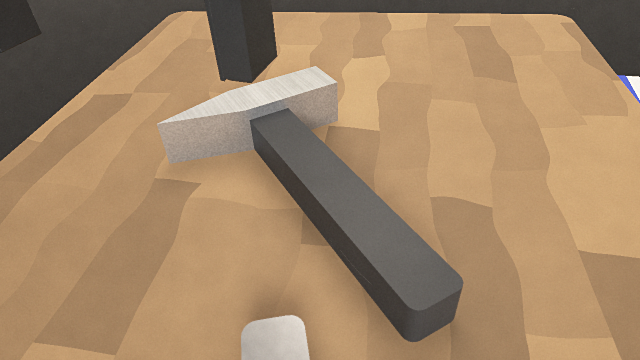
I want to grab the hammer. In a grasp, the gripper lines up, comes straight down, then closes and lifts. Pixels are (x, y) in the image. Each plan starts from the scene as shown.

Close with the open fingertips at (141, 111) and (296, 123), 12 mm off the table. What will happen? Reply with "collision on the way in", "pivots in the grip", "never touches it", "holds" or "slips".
collision on the way in

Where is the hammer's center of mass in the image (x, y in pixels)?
(271, 118)

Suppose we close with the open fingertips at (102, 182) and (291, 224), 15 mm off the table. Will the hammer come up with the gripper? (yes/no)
no
